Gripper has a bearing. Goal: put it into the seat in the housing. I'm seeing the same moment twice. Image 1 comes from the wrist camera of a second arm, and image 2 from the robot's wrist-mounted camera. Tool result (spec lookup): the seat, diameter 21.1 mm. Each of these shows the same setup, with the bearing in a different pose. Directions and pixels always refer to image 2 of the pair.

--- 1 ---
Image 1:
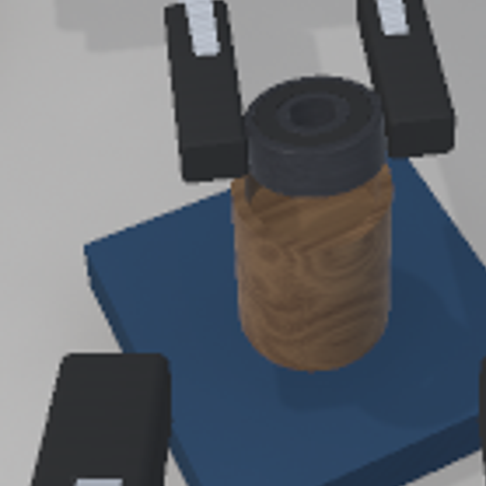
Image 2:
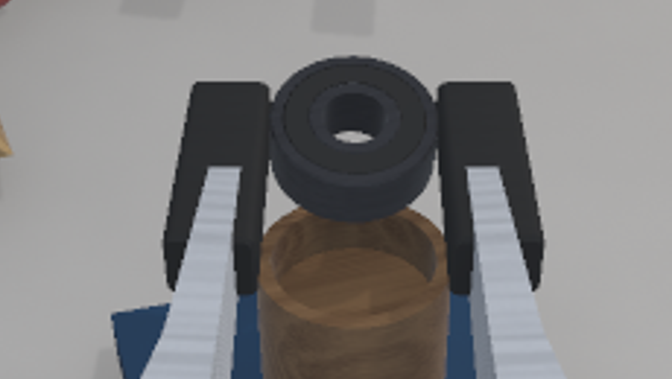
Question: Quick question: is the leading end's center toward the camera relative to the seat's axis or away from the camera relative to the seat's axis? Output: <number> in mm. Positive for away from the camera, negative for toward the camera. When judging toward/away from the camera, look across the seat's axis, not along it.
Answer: 5.4

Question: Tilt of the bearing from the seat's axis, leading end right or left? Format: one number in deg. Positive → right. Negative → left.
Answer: -2
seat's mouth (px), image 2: (353, 258)
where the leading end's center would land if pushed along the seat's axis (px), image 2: (352, 231)
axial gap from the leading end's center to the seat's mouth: 12.8 mm

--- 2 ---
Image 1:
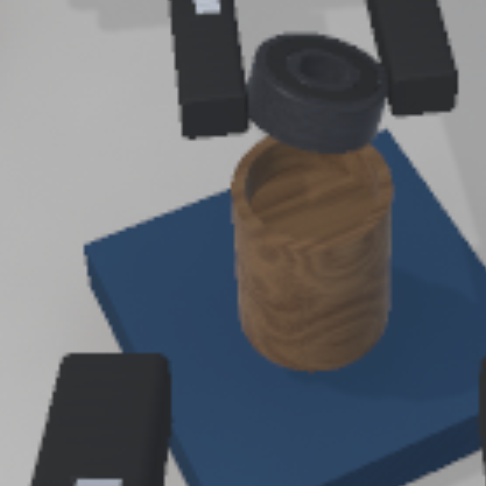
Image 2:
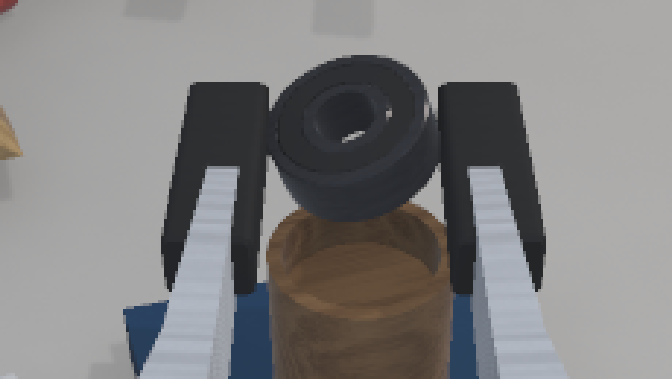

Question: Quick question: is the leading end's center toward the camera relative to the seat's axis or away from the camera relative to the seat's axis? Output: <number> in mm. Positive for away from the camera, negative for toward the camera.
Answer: 0.1

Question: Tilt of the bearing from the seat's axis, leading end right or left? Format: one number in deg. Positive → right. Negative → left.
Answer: 15
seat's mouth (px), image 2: (361, 252)
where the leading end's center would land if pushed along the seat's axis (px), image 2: (361, 251)
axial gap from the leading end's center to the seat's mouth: 16.7 mm
